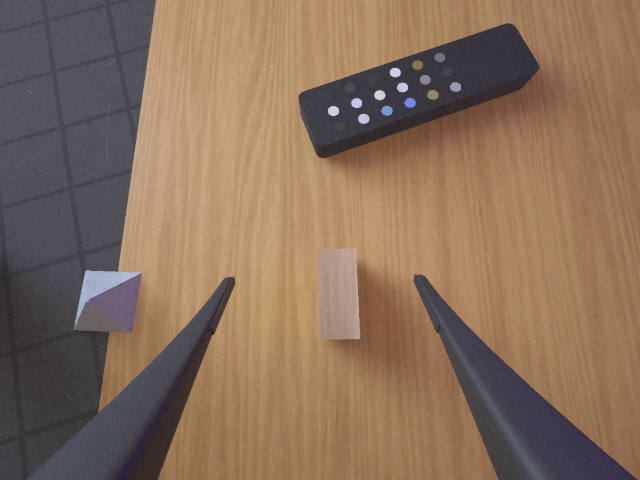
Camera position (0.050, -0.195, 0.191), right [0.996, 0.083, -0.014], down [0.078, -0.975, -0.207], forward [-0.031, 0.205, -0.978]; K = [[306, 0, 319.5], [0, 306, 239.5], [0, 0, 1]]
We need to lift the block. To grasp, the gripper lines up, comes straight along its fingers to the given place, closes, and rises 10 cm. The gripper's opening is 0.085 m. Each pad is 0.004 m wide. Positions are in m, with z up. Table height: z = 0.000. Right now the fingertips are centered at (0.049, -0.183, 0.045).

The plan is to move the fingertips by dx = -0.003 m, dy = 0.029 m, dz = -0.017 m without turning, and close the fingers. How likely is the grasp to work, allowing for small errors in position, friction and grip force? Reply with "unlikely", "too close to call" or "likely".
unlikely

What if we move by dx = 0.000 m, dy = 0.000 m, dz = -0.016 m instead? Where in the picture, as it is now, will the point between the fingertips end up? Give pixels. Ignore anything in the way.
(324, 281)
